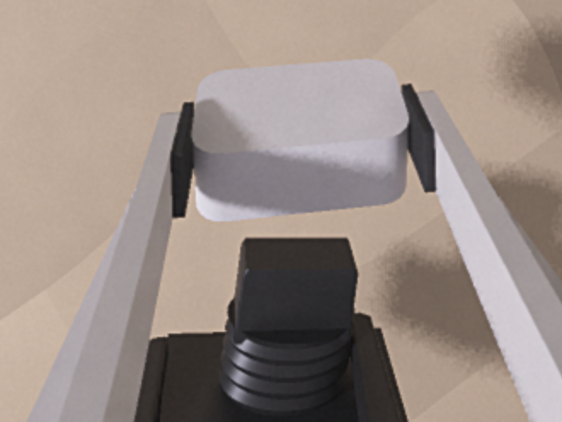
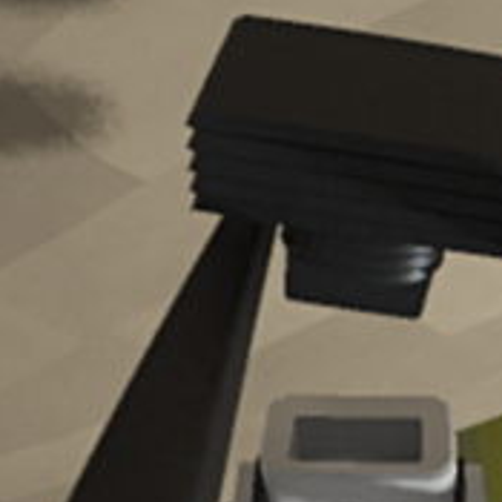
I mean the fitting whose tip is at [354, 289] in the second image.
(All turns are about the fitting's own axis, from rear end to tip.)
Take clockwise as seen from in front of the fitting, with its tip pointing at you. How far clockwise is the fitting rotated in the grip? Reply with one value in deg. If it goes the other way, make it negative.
-4
